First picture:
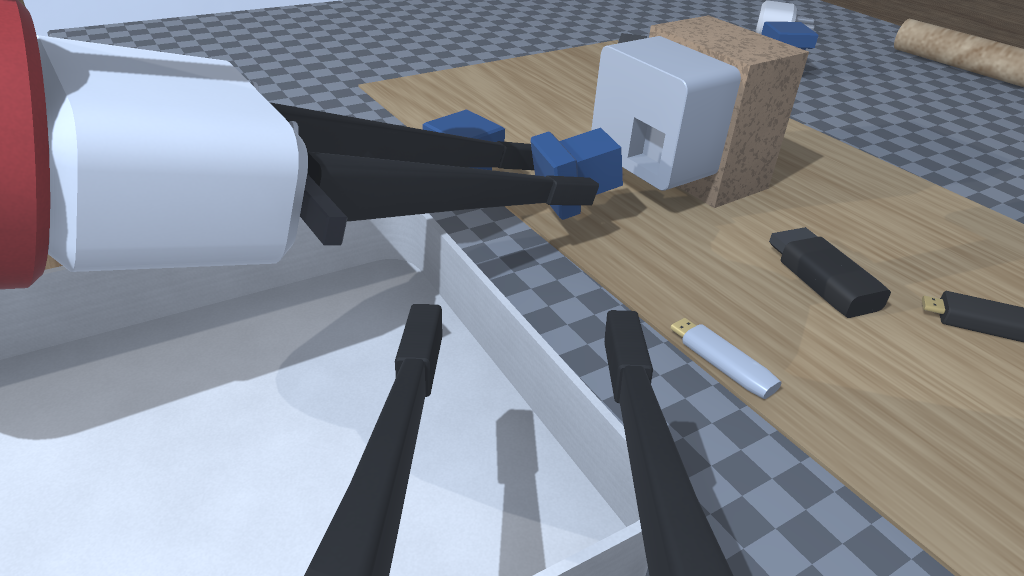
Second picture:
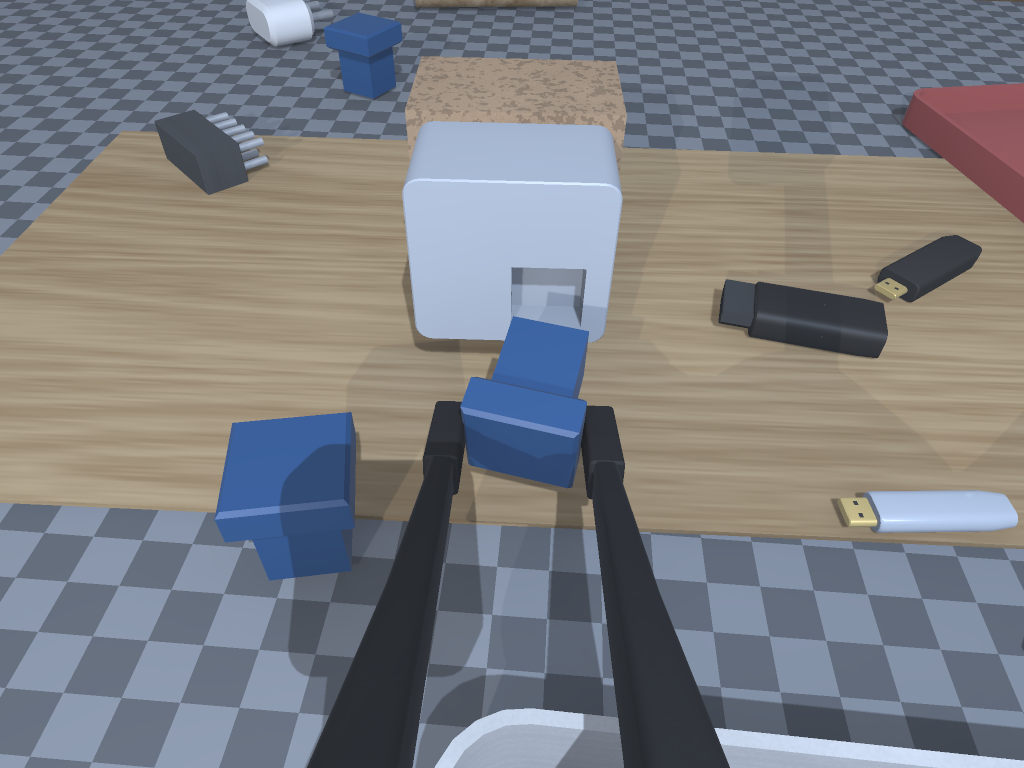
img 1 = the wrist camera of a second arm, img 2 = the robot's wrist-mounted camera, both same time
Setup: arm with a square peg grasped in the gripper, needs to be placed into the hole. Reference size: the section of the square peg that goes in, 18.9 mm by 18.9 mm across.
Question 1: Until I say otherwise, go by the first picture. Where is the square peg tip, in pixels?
(611, 156)
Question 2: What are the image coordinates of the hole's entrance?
(645, 146)
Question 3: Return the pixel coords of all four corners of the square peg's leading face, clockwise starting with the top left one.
(600, 127), (621, 147), (622, 185), (602, 164)
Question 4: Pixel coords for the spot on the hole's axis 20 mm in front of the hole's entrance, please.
(611, 156)
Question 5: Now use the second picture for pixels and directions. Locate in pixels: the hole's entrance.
(547, 298)
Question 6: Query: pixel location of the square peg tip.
(549, 347)
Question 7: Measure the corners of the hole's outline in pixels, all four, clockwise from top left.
(511, 267), (586, 269), (580, 327), (510, 325)
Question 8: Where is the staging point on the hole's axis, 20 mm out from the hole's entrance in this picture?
(548, 346)
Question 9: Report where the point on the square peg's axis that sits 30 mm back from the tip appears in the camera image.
(519, 448)
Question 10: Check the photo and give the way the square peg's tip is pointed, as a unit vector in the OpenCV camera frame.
[0.26, -0.81, 0.53]
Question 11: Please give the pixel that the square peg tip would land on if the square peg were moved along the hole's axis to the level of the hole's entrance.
(548, 298)
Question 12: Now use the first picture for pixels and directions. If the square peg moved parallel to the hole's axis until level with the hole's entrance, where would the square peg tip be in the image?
(646, 146)
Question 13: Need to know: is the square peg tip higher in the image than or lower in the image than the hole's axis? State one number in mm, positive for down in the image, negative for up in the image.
0.2
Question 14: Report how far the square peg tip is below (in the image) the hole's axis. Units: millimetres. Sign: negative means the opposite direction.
0.2
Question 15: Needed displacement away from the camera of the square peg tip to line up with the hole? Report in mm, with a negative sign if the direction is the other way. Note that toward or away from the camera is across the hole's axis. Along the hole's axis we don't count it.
0.3
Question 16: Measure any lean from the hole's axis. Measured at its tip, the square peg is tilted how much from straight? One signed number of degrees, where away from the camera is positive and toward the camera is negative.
-17.8°
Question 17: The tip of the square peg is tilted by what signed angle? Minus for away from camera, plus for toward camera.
+17.8°
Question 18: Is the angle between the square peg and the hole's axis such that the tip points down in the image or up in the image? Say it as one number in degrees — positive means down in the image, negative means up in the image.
-2.7
